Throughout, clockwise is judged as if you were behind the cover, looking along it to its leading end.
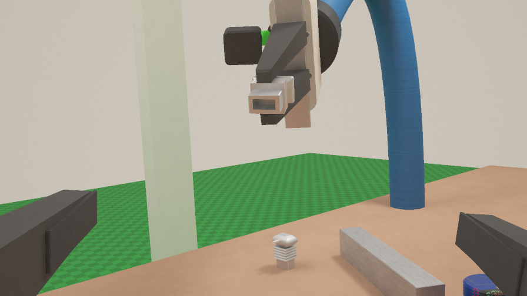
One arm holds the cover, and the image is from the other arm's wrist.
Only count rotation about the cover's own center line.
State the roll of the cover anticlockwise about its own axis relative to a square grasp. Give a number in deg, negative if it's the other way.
3.0
